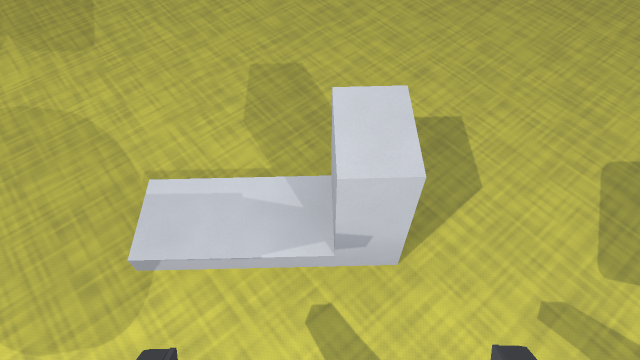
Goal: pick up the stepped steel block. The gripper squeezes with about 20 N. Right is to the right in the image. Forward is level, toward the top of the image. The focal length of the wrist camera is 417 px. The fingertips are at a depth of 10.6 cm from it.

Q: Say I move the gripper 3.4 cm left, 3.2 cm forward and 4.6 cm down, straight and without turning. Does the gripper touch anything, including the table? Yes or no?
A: No

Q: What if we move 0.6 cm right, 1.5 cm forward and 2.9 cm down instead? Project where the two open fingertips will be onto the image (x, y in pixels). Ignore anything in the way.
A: [230, 330] and [470, 328]
